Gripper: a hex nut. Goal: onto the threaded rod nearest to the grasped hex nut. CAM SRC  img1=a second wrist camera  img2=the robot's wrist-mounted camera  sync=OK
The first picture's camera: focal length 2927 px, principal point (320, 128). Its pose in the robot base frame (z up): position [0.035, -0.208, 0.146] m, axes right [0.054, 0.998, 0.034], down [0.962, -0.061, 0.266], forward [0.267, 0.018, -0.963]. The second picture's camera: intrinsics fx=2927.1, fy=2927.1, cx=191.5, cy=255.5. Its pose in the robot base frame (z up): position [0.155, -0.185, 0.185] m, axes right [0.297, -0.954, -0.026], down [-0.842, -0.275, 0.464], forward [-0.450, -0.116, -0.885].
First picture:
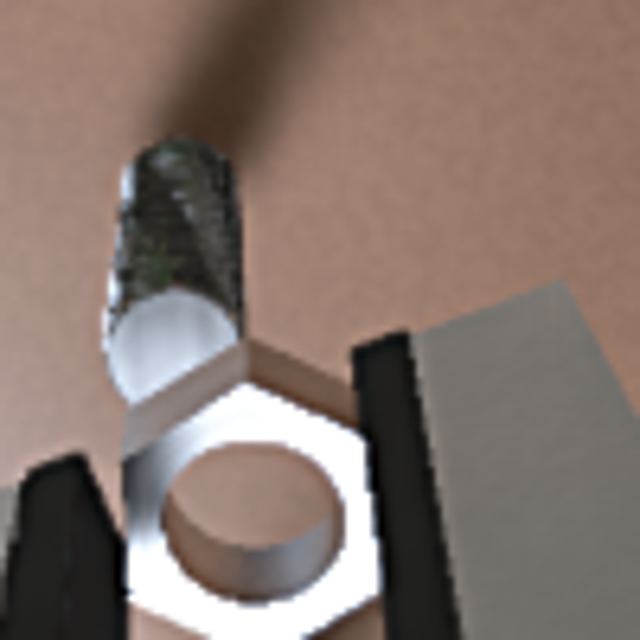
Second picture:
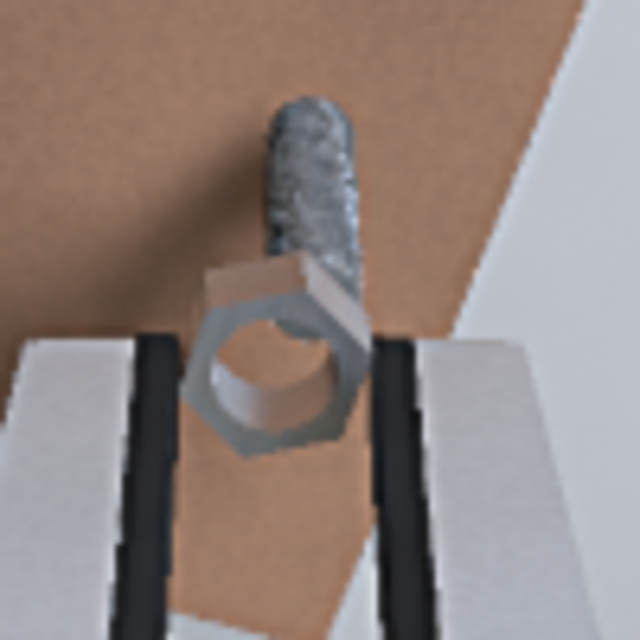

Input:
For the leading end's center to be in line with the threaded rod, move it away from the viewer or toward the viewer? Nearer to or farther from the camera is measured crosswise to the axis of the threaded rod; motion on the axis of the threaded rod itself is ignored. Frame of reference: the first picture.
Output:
Toward
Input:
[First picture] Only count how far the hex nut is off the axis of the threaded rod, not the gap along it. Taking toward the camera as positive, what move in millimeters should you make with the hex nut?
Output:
1.5 mm
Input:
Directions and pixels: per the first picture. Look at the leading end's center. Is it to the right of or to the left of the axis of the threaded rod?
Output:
Right
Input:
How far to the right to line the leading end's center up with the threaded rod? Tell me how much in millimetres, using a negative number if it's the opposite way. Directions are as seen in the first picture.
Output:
-3.3
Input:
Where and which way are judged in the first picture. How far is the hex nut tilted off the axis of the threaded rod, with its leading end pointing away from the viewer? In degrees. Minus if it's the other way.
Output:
-3
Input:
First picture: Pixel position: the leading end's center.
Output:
(256, 465)
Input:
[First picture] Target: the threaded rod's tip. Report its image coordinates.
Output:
(174, 354)
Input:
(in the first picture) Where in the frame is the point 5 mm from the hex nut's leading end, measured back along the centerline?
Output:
(254, 522)
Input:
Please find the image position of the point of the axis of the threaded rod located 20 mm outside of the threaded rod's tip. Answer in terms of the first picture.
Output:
(166, 550)
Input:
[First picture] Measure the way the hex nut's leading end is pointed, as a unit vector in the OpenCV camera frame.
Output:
[-0.01, -0.31, 0.95]
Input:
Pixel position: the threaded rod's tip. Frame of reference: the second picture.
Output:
(313, 301)
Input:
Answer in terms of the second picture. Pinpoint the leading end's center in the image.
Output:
(271, 333)
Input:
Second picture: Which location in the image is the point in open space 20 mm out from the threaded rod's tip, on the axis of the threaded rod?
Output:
(318, 479)
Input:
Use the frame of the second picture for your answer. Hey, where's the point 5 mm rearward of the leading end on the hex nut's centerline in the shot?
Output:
(275, 374)
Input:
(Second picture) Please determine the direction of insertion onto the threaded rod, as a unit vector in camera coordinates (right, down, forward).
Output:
[0.03, -0.46, 0.89]
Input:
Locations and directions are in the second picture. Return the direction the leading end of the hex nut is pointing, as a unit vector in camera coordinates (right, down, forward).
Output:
[-0.01, -0.43, 0.90]
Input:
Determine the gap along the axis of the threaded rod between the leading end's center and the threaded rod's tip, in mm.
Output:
8.5 mm
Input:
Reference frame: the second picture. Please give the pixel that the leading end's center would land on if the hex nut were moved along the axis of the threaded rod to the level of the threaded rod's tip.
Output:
(272, 263)
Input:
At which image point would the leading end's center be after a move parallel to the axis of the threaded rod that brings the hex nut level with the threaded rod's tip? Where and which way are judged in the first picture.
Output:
(253, 387)
